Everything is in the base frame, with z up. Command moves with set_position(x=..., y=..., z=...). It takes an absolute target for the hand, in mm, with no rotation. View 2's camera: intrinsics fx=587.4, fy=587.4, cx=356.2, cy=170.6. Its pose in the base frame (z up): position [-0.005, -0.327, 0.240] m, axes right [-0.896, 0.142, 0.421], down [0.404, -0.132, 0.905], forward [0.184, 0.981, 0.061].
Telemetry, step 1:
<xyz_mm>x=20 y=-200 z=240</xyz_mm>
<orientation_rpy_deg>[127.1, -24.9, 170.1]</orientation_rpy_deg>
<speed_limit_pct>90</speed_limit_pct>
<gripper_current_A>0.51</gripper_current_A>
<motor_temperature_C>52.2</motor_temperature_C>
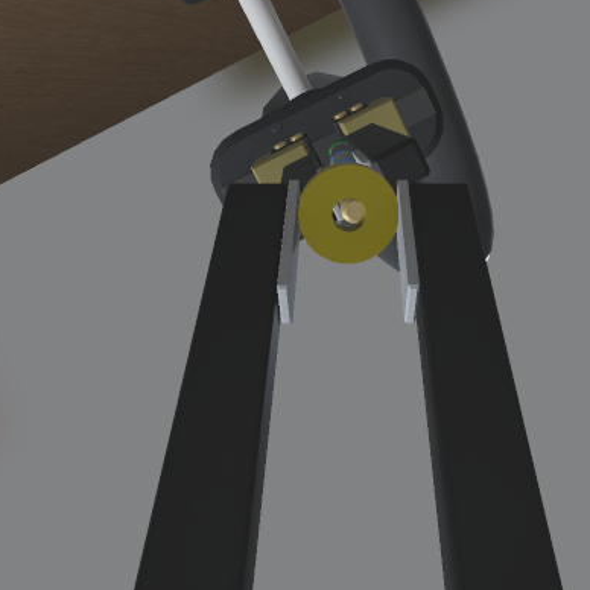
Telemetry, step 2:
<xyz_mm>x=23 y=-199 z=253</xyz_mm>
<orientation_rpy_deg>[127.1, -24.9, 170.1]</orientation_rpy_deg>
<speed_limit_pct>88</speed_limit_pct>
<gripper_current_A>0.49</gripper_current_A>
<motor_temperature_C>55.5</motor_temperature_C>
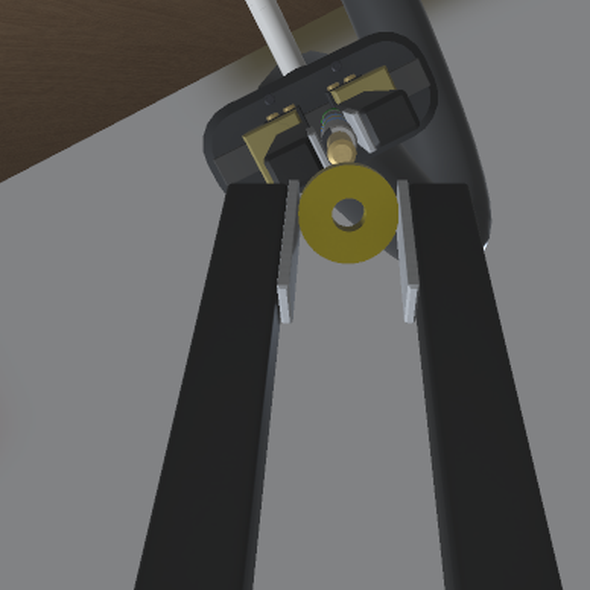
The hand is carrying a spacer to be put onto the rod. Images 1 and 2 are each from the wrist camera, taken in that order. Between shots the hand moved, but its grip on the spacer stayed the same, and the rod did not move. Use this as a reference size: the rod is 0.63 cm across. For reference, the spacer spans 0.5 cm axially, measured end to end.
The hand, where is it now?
x=23 y=-199 z=253
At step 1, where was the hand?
x=20 y=-200 z=240
